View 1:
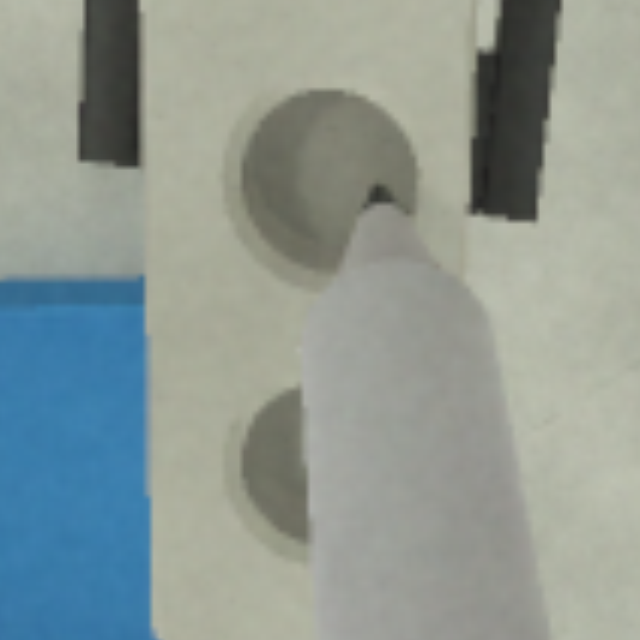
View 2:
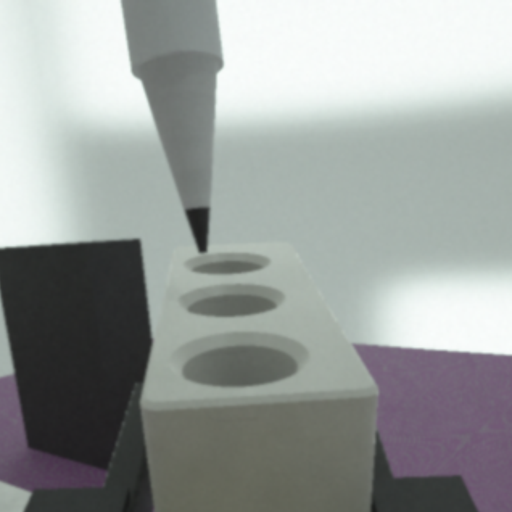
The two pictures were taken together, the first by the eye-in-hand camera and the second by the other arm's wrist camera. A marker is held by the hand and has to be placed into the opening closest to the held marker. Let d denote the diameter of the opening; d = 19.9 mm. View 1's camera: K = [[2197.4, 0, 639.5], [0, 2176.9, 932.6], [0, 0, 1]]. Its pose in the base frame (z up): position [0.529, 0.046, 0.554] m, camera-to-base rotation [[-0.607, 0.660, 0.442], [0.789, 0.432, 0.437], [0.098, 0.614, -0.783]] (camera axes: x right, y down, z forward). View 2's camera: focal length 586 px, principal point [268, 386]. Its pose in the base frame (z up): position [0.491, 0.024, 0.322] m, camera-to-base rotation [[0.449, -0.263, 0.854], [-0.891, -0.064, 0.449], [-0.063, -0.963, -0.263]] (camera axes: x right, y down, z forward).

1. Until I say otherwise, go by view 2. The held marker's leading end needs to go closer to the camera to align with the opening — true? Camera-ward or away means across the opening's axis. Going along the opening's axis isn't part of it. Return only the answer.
No
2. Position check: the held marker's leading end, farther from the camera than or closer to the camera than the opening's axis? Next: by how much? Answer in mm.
1.2 mm closer
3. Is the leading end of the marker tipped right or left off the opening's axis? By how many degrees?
4° right
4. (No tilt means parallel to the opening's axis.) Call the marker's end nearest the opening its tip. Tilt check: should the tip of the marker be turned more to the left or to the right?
left
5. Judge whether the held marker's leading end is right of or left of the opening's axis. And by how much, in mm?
5.5 mm left
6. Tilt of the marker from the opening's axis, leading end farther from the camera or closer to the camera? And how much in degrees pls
15° closer
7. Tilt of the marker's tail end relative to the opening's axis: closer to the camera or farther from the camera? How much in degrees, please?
15° farther
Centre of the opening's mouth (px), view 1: [330, 185]
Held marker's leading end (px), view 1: [379, 191]
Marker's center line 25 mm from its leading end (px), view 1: [392, 299]
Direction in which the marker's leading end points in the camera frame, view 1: [-0.14, -0.67, 0.73]
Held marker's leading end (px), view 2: [203, 253]
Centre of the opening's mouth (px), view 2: [231, 299]
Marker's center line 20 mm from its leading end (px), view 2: [189, 152]
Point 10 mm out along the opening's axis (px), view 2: [229, 253]
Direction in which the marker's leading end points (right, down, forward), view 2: [0.12, 0.97, 0.19]
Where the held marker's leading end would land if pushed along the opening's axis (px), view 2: [206, 301]
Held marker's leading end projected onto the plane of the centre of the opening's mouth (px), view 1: [380, 177]
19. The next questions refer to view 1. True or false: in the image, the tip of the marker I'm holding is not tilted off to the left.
False
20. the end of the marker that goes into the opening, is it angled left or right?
left
